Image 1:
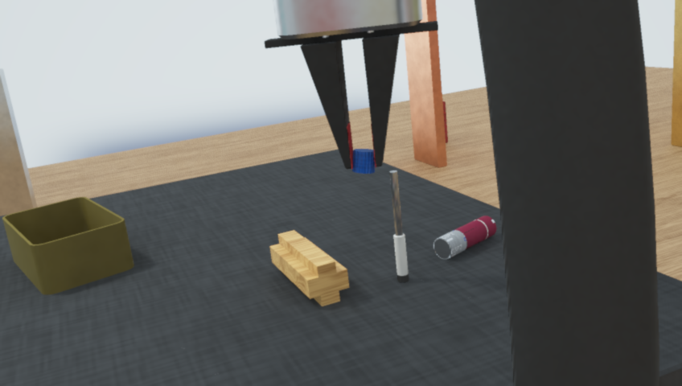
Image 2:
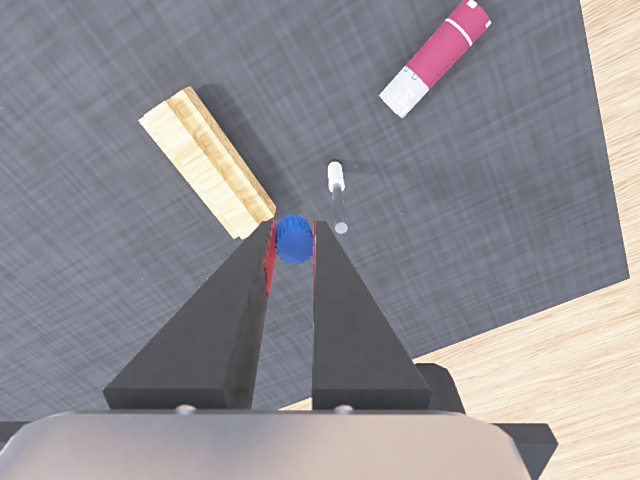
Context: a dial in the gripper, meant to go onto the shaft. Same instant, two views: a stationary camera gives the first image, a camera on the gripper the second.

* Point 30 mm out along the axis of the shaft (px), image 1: (390, 135)

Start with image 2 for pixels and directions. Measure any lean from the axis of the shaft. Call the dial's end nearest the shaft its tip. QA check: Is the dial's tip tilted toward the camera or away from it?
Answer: The tip is tilted 5° away from the camera.

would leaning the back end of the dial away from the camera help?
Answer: yes
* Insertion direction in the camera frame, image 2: [0.00, -0.50, 0.87]
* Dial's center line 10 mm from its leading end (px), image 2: (294, 240)
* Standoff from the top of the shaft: 2.1 mm
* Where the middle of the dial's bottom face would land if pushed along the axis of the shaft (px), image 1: (363, 174)

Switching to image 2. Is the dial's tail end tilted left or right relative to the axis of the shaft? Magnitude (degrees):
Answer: 8° right

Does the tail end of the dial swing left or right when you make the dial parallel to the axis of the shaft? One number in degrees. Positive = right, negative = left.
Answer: -8
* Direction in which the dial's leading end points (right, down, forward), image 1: [-0.04, 0.98, 0.21]
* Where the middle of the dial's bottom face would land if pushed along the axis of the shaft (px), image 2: (292, 229)
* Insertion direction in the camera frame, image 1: [0.11, 0.95, 0.28]

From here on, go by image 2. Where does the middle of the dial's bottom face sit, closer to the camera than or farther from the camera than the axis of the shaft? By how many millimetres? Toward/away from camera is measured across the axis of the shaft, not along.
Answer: 1.2 mm farther
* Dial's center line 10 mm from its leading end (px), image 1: (364, 159)
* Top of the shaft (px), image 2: (341, 228)
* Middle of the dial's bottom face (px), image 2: (292, 231)
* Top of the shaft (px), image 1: (393, 171)
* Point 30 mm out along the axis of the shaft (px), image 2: (344, 260)
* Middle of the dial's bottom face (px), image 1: (363, 171)

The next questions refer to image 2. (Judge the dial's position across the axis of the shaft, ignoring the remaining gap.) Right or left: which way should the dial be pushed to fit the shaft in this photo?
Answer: It should be pushed to the right.

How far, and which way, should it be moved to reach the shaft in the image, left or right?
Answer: 24.3 mm right
